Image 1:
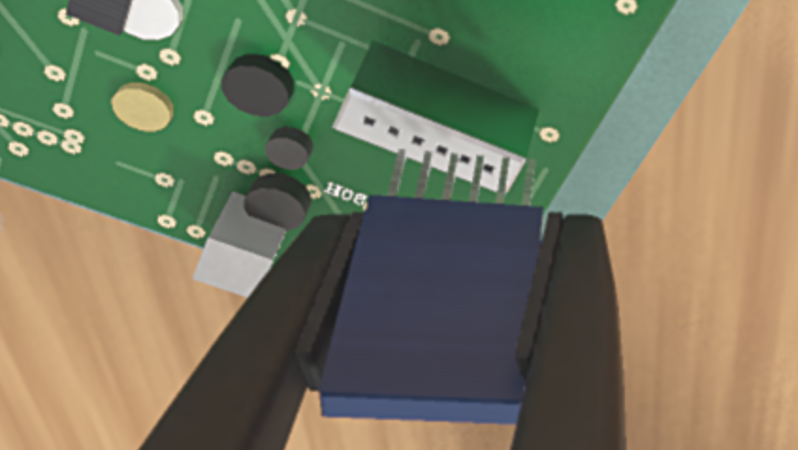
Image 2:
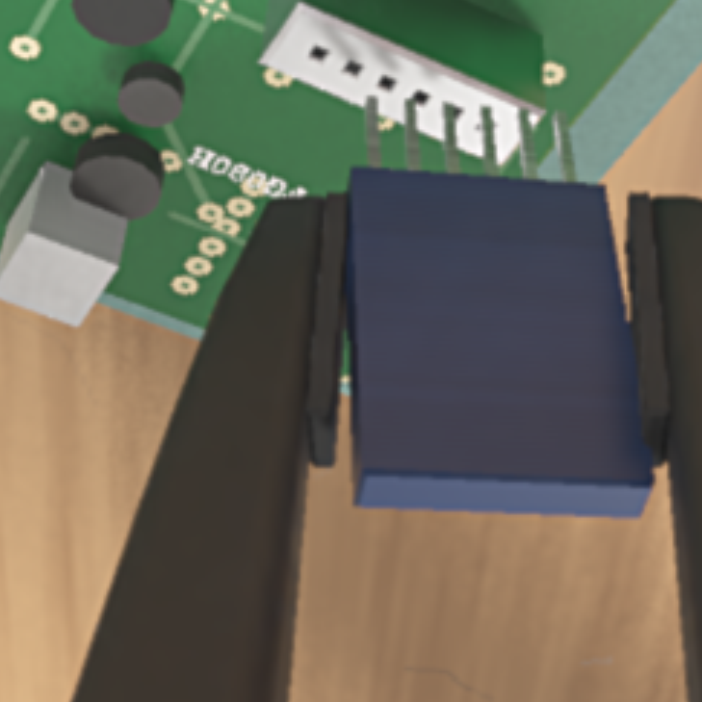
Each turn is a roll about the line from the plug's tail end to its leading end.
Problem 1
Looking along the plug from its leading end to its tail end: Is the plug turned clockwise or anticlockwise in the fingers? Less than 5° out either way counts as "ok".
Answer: anticlockwise
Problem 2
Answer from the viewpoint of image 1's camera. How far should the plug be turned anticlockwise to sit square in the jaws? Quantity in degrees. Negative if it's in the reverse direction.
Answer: 11
